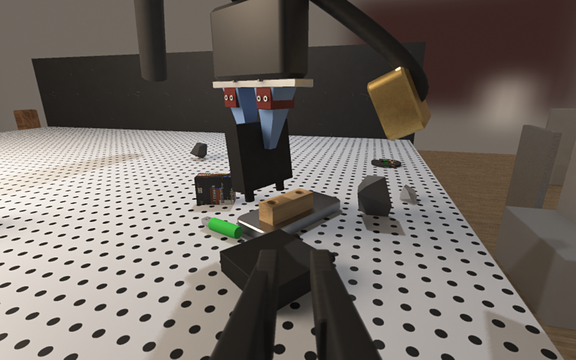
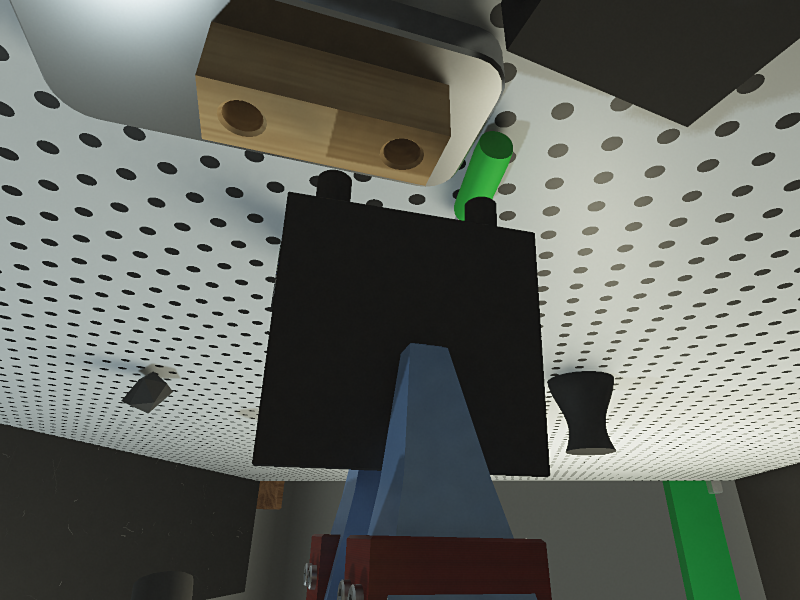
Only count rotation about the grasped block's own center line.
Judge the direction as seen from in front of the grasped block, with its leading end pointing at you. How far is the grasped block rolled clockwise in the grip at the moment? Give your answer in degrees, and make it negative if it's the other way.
2
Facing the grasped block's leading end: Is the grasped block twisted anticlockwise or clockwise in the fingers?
clockwise
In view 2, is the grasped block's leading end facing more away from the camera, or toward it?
away
